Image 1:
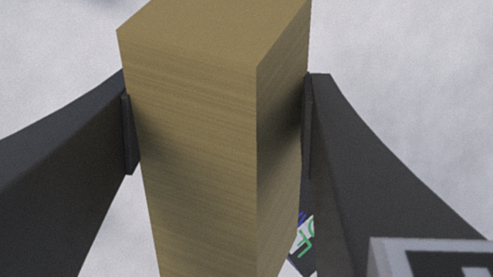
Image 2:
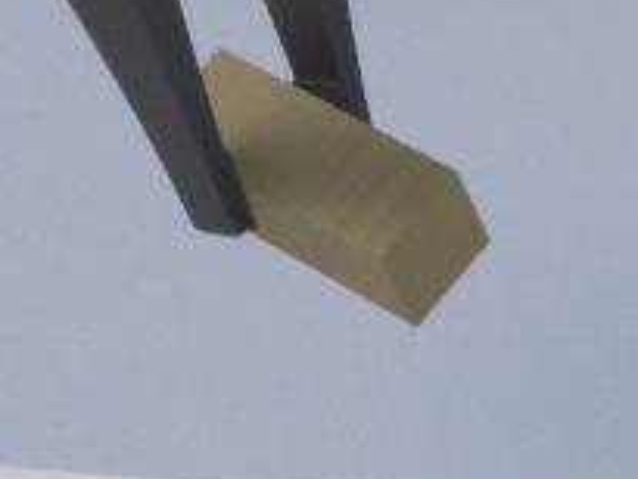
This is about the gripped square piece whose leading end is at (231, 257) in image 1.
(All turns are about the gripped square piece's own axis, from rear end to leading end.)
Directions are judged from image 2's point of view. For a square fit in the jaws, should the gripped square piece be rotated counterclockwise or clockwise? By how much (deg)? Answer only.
clockwise, 21°
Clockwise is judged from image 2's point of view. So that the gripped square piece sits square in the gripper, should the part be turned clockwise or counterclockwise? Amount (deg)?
clockwise, 21°
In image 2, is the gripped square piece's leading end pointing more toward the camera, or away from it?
toward
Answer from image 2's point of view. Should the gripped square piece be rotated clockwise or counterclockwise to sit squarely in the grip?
clockwise
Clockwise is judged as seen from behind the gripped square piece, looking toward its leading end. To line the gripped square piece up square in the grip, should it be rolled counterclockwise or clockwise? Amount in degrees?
counterclockwise, 21°
